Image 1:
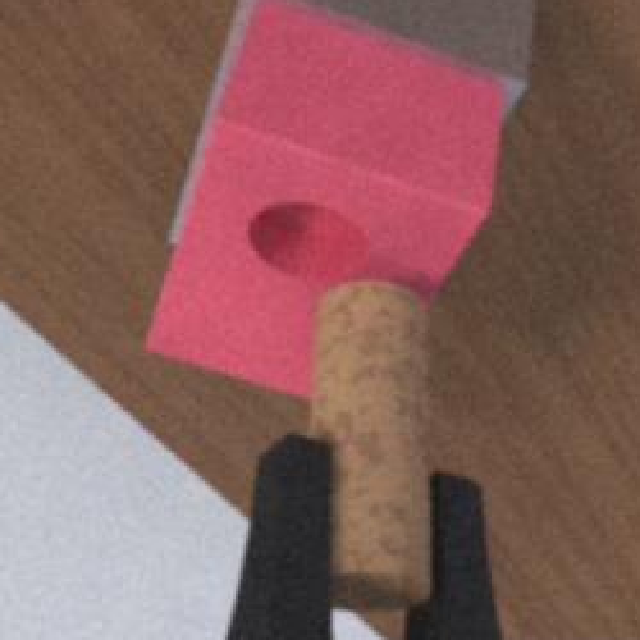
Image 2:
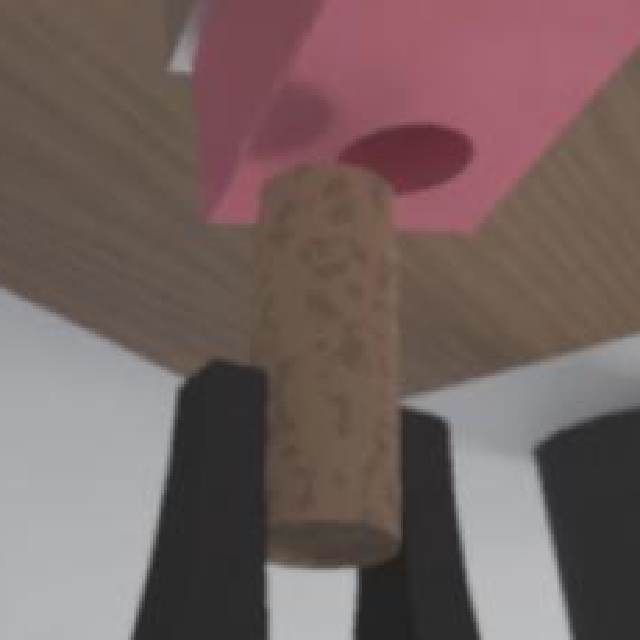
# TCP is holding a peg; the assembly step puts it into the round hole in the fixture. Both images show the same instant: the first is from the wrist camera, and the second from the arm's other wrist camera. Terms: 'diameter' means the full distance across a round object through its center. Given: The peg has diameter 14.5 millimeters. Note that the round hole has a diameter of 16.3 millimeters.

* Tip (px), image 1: [371, 311]
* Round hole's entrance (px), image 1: [308, 243]
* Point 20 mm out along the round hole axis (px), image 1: [275, 370]
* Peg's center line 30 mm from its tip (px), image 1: [366, 535]
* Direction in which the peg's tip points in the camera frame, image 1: [0.00, -0.81, 0.59]
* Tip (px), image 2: [326, 200]
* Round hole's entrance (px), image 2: [403, 161]
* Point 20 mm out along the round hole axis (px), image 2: [432, 326]
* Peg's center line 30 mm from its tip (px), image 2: [321, 474]
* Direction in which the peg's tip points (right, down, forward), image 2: [0.00, -0.81, 0.59]
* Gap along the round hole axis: 6.2 mm
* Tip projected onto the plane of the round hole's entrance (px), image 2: [319, 149]
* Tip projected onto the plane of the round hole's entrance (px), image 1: [379, 274]
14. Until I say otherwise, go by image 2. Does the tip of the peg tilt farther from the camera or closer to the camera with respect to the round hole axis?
Farther
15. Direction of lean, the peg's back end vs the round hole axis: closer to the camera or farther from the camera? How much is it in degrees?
Closer, 5.1 deg
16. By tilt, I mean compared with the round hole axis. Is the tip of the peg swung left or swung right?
It's swung right.
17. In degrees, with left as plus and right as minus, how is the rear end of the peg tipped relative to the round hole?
+7.4°
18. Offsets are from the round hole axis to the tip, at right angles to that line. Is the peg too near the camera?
Yes
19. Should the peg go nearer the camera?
No
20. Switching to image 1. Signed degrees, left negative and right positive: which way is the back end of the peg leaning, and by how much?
+8.5°
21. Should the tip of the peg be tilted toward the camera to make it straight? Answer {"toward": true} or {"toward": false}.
{"toward": false}
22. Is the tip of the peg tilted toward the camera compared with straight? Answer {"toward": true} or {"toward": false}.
{"toward": true}
